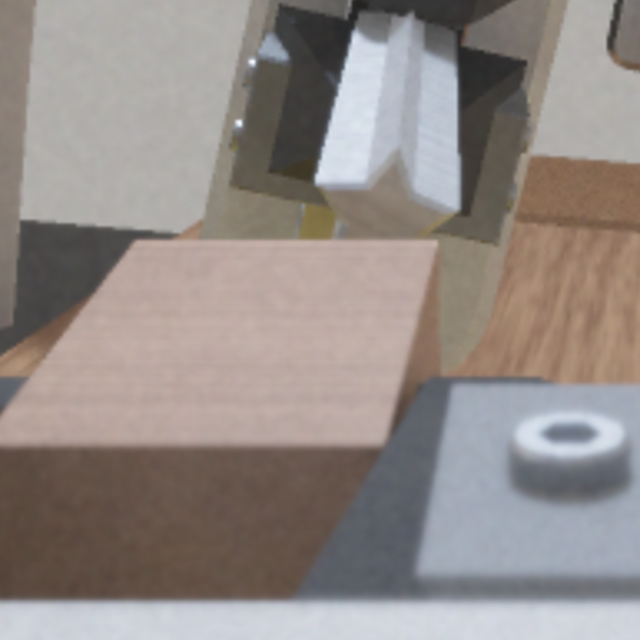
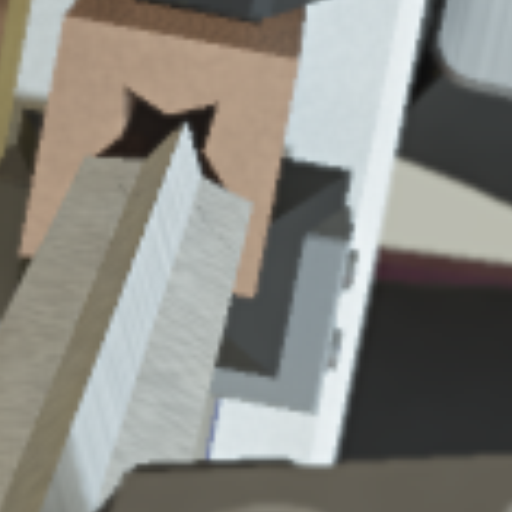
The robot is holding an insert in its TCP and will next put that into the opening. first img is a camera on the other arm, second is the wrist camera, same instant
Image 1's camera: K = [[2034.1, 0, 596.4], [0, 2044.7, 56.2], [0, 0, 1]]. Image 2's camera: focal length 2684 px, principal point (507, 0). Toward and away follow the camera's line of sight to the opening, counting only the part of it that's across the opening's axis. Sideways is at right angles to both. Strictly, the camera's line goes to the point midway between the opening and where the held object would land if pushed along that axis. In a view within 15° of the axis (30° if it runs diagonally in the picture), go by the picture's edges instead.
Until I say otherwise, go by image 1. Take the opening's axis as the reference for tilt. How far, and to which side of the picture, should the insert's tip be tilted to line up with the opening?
4° to the left
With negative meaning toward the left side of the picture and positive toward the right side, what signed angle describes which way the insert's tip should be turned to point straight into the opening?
-4°
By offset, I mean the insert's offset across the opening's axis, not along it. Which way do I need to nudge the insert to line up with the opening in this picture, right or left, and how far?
Left, 1.8 mm
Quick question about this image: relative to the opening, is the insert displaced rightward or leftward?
It's displaced rightward.
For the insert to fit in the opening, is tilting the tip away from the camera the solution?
Yes
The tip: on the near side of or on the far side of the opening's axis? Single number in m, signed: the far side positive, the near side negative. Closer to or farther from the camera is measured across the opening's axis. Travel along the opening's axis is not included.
-0.0027
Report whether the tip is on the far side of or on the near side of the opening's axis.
Near side
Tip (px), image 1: (382, 221)
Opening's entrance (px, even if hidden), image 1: (291, 379)
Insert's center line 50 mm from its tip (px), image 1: (398, 87)
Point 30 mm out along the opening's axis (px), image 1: (349, 239)
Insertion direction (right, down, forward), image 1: [0.00, 0.20, -0.98]
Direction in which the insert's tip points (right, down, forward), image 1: [0.07, 0.19, -0.98]
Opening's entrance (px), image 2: (159, 157)
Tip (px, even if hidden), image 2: (162, 203)
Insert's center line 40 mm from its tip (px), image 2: (85, 416)
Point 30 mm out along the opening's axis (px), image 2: (126, 242)
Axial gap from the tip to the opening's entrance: 0.0290 m
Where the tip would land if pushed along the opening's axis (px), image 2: (189, 127)
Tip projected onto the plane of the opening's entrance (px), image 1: (334, 351)
